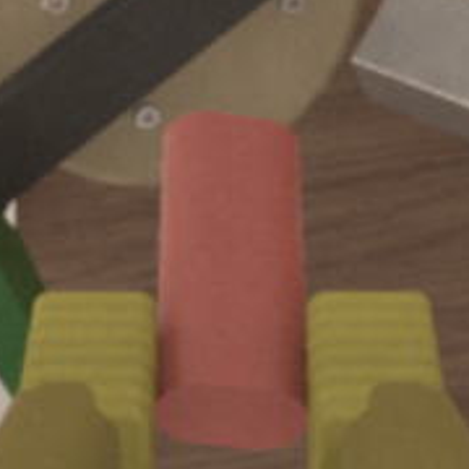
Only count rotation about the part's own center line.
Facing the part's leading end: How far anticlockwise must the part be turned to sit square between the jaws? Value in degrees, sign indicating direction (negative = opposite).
-10.2
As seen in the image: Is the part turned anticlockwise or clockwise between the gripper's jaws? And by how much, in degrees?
clockwise, 10.2 deg
